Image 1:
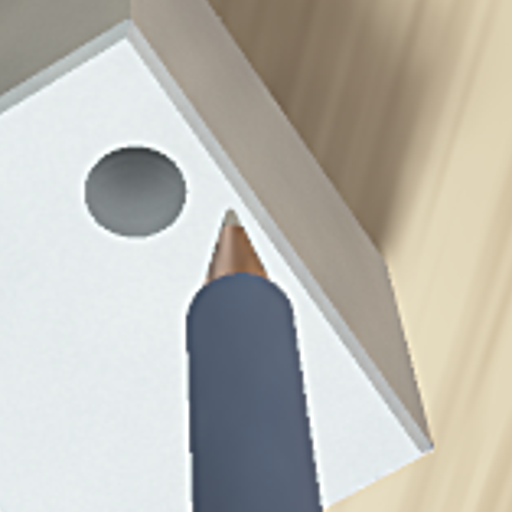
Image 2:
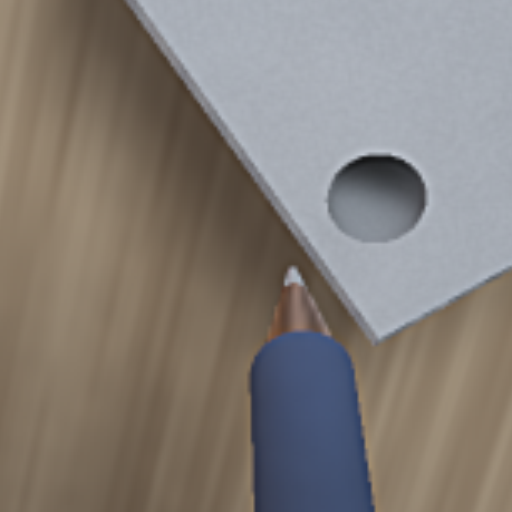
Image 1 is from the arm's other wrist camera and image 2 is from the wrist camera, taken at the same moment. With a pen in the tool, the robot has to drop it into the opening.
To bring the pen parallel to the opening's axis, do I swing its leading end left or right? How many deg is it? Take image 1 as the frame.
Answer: 0 degrees
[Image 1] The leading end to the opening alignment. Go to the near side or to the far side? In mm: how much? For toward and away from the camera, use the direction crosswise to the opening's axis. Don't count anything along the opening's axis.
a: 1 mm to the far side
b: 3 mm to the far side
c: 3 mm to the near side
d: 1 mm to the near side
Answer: b
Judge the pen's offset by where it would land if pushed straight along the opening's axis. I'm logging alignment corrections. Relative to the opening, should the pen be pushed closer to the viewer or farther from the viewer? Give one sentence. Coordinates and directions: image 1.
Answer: It should be pushed farther from the viewer.
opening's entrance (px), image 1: [135, 192]
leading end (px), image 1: [230, 212]
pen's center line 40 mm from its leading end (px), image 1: [250, 433]
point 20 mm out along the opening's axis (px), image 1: [133, 281]
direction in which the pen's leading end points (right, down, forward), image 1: [-0.03, -0.36, 0.93]
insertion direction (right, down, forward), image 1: [-0.03, -0.36, 0.93]
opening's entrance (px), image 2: [376, 199]
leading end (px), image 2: [292, 271]
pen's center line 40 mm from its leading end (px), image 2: [311, 484]
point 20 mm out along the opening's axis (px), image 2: [393, 280]
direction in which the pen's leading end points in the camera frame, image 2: [-0.03, -0.36, 0.93]
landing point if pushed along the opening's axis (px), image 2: [288, 225]
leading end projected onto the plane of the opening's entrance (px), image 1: [226, 164]
